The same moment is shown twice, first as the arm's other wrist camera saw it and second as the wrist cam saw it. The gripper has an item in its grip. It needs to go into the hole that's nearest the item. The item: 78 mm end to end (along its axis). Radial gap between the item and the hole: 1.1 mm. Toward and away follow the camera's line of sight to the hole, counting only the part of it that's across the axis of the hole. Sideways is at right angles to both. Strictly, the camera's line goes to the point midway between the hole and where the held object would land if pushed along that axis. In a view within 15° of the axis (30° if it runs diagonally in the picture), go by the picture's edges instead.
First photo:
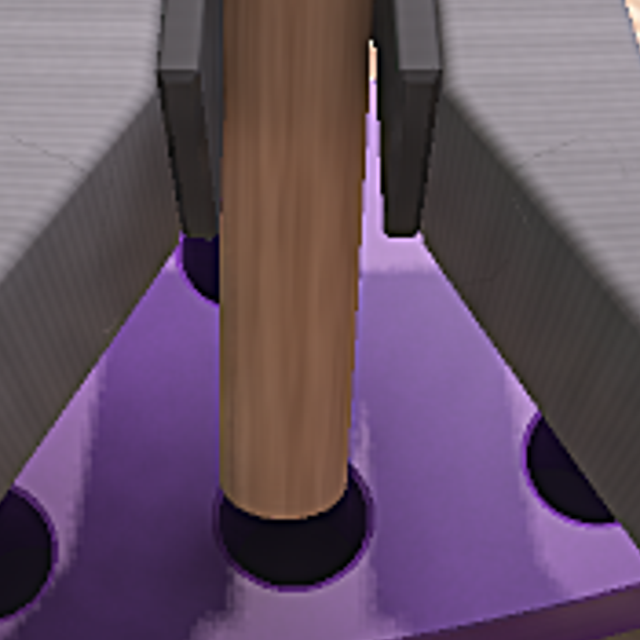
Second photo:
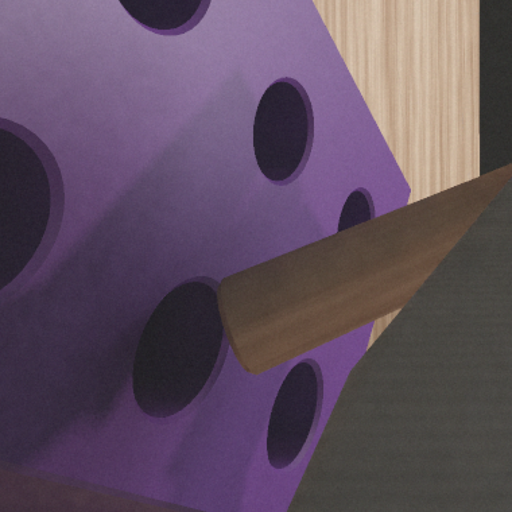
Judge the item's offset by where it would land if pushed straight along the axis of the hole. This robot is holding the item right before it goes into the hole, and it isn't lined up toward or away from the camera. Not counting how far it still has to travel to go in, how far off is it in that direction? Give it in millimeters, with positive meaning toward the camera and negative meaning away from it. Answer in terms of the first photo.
-1.8 mm
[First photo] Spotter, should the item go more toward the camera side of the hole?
Yes
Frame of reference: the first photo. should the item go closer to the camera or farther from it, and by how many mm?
closer to the camera, 1.8 mm
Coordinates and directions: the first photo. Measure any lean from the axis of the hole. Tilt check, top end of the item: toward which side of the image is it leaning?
Right
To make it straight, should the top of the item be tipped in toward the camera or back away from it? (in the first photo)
It should be tipped 33 degrees in toward the camera.
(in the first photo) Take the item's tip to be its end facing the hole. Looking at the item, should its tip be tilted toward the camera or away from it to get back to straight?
away
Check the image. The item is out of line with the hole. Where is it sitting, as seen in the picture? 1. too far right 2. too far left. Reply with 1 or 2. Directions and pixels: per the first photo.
2
